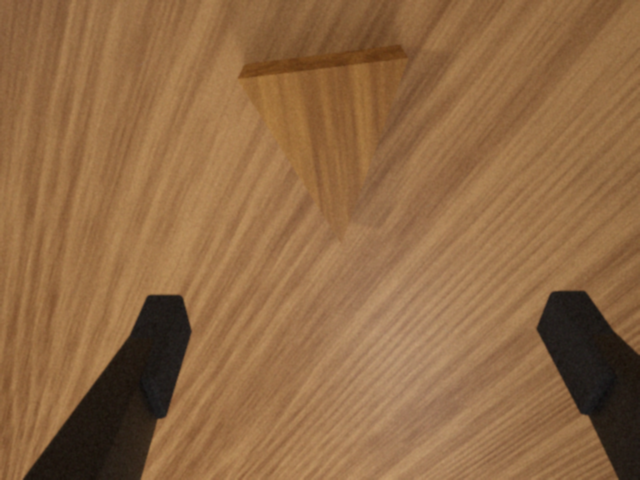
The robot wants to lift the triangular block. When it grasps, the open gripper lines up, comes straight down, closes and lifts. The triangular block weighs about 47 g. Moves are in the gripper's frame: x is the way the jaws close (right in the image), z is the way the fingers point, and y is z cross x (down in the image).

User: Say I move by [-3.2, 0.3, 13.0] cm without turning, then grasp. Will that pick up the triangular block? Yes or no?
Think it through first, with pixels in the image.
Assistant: Open fingertips: [186, 119] and [362, 118]
Their height above the table: 1.5 cm
Way in: a finger hits the triangular block at [379, 136].
Answer: No
